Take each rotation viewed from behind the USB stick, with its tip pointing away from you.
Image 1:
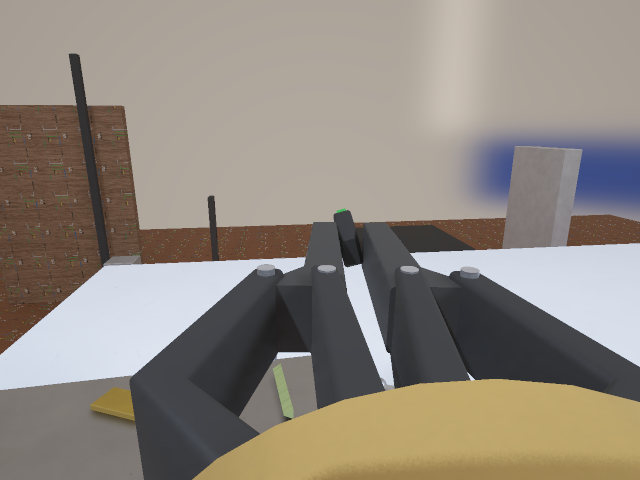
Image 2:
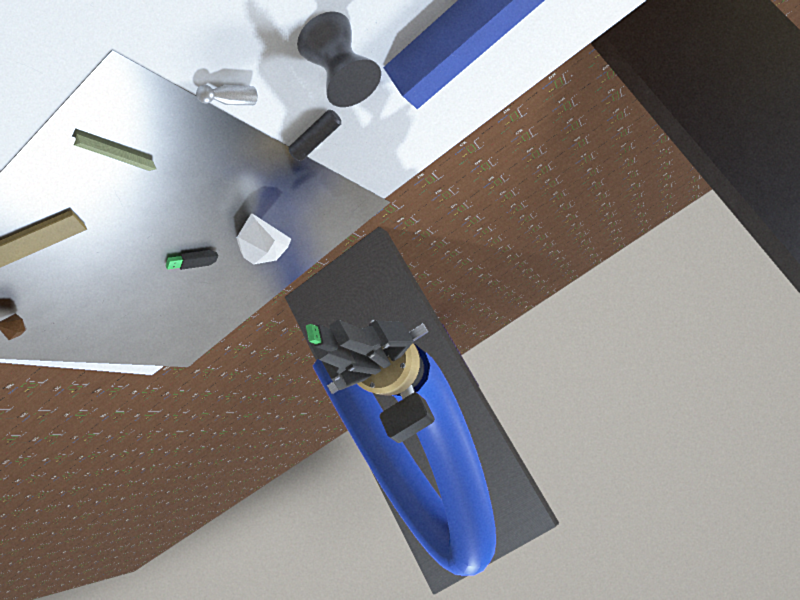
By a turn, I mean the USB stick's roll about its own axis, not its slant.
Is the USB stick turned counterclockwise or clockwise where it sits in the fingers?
counterclockwise

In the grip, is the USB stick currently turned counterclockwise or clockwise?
counterclockwise
